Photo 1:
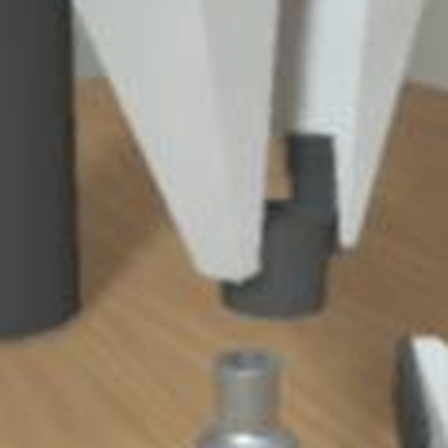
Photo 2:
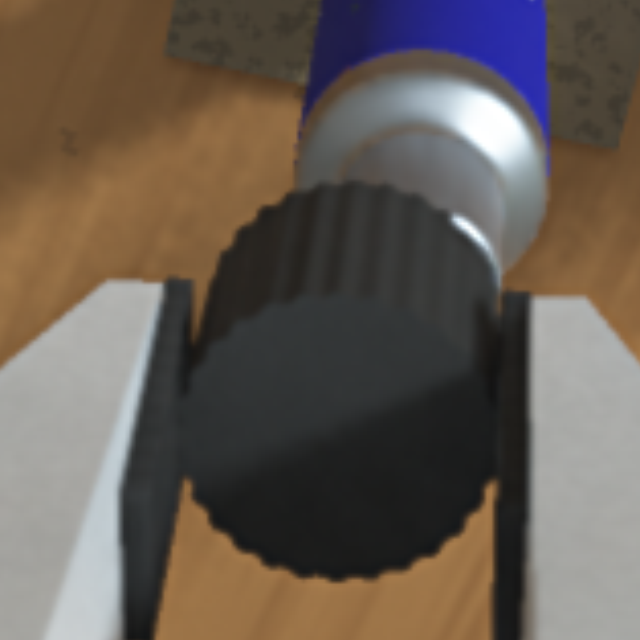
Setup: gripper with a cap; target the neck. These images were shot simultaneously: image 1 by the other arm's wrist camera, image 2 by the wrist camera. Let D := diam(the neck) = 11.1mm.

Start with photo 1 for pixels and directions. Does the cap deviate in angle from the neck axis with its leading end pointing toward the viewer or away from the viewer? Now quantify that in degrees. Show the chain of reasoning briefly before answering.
If it were straight, the cap would be seen about 72° from end-on
It's seen about 71° from end-on
Its rear end leans 72 - 71 = 1° toward the viewer, so its leading end points away from the viewer
Answer: 1 degree away
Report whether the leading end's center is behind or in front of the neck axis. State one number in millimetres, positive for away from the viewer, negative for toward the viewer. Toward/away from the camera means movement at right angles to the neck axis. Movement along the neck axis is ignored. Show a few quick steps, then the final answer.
Photo 1: leading end at x=273, y=301, neck at x=246, y=359
Photo 2: leading end at x=354, y=316, neck at x=413, y=287
Let g be the gap along the axis, d the offset away from photo 1's camera, and s the offset to the right in photo 1
s ≈ 4.6 mm
In photo 1 it looks 9.6 mm out along the axis: 0.94 g + 0.35 d = 9.6
In photo 2 it looks -3.4 mm across the axis (right is positive): -0.7 d - 0.72 s = -3.4
Solving: g = 10.2 mm, d = 0.1 mm
Answer: 0.1
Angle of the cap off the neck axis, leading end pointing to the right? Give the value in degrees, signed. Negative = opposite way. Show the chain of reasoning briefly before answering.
Leading end at x=273, y=301
10 mm back along its center line: x=275, y=243
If it were straight, that would be at x=273, y=243
The difference has a component of 2.0 px to the right
At about 6.08 px/mm, that's 2.0 / 6.08 = 0.3 mm
Its rear end leans asin(0.3 / 10) = 2° that way, so its leading end points to the left
Answer: -2
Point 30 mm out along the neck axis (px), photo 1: x=244, y=185
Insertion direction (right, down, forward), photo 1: [0.01, 0.97, 0.23]
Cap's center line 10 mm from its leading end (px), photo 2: x=344, y=394
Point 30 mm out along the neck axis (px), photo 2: x=395, y=547
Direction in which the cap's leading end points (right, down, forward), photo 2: [-0.01, -0.33, 0.94]
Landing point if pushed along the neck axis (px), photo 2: x=362, y=240
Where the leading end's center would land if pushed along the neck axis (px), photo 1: x=273, y=359
